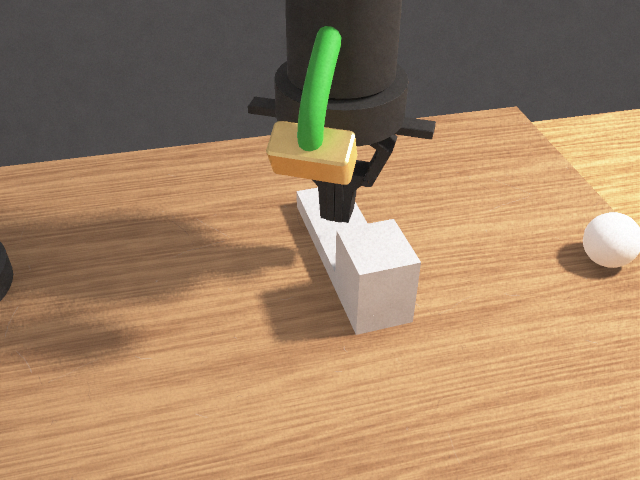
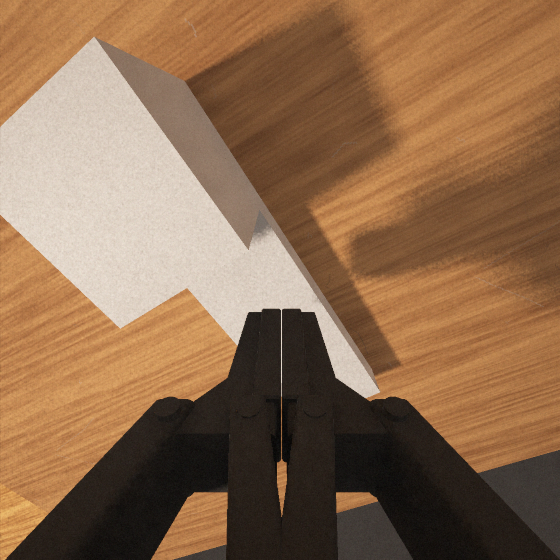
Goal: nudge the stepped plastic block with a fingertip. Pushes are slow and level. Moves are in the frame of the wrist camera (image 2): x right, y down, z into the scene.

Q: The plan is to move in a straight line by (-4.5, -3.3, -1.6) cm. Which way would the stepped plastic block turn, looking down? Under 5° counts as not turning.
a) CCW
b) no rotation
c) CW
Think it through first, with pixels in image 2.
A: The push goes from (281, 336) to (109, 222).
In image 2, it goes mostly left.
The center of mass is at (219, 255). Projected to the push's height, it's at (205, 284).
The push's line passes through the center of mass.
Pushing left, through the center of mass, slides it with almost no turn.
Answer: b

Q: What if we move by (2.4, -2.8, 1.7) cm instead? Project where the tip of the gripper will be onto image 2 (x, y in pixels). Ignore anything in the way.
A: (347, 251)
